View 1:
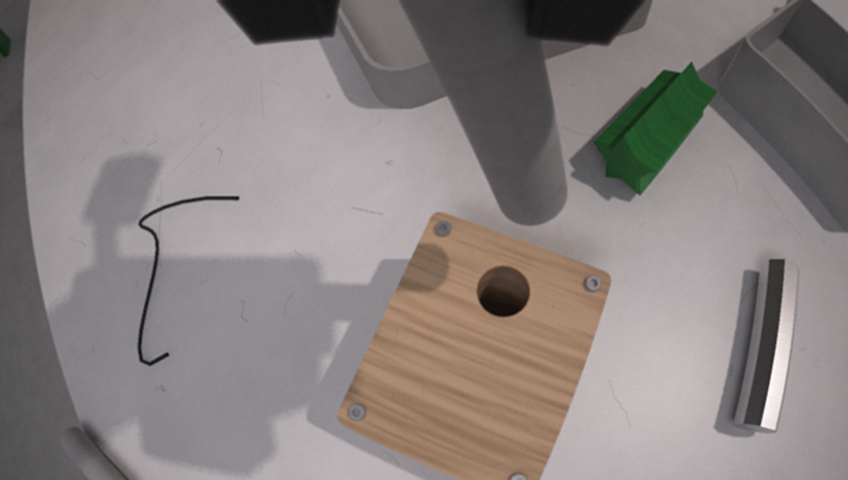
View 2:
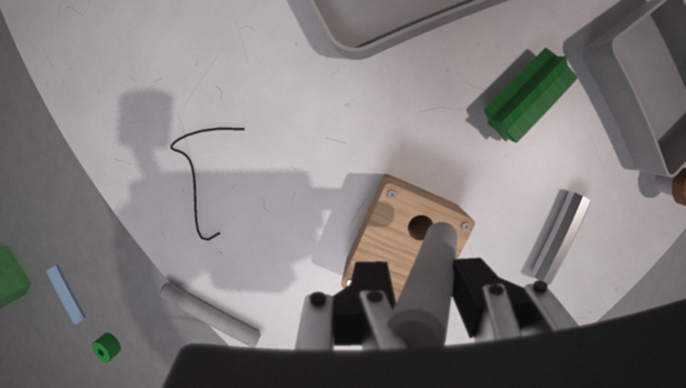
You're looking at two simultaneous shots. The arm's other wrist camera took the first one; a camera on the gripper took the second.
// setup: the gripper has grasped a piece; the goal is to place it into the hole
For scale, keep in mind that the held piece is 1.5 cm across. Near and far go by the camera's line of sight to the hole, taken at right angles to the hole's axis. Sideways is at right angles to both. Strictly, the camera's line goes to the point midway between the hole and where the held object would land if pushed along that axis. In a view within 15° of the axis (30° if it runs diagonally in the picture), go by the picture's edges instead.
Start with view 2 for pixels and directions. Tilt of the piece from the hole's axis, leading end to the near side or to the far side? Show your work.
Leading end at (441, 236)
50 mm back along its center line: (432, 274)
If it were straight, that would be at (467, 278)
The difference has a component of 18.2 px to the near side
At about 2.56 px/mm, that's 18.2 / 2.56 = 7.1 mm
Its tail end leans asin(7.1 / 50) = 8° that way, so its leading end points to the far side
Answer: Far side
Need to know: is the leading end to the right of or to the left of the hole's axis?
Right
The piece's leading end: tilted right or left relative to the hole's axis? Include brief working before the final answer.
Leading end at (441, 236)
50 mm back along its center line: (432, 274)
If it were straight, that would be at (467, 278)
The difference has a component of 29.4 px left
At about 2.91 px/mm, that's 29.4 / 2.91 = 10.1 mm
Its tail end leans asin(10.1 / 50) = 12° that way, so its leading end points right
Answer: Right
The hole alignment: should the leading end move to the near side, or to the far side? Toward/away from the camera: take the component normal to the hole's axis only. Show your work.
View 2: leading end at (441, 236), hole at (420, 227)
View 1: leading end at (533, 197), hole at (503, 291)
Let g be the gap along the axis, d the offset away from view 2's camera, and s the offset to the right in view 2
s ≈ 7.7 mm
In view 2 it looks 7.9 mm out along the axis: 0.3 g + 0.95 d - 0.06 s = 7.9
In view 1 it looks 20.6 mm out along the axis: 0.29 g - 0.69 d + 0.66 s = 20.6
Solving: g = 42.5 mm, d = -4.6 mm
Answer: Far side
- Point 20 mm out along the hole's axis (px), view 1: (508, 268)
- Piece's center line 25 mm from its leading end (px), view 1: (511, 126)
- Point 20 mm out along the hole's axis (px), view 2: (425, 237)
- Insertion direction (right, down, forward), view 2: [0.08, -0.18, 0.98]
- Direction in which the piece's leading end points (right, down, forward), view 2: [0.33, -0.15, 0.93]
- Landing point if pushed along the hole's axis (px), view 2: (428, 214)
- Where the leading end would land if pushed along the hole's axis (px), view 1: (516, 265)
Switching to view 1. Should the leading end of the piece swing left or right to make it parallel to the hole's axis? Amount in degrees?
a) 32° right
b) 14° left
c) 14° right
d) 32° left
b
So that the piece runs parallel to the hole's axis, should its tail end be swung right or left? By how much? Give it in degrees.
Right, 14°
